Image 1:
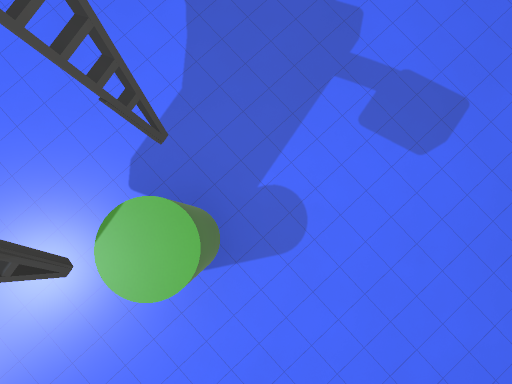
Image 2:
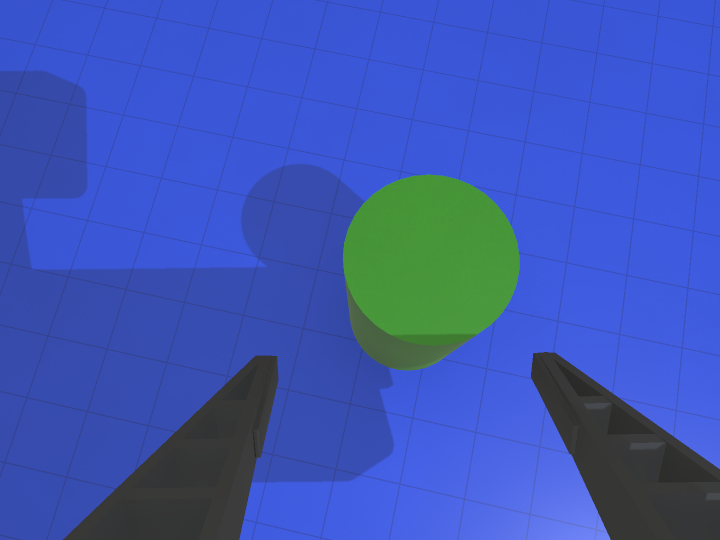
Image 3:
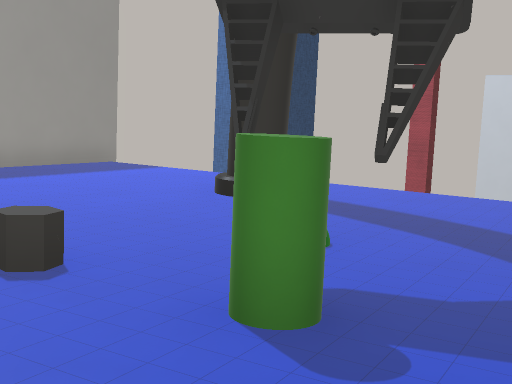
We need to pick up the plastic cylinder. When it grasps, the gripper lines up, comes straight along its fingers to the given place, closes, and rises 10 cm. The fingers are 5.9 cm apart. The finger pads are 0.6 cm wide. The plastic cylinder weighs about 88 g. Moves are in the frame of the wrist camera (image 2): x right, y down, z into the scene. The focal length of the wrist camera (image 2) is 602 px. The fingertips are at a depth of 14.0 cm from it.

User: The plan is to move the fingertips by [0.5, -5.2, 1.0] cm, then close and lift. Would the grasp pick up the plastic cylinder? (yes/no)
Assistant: no
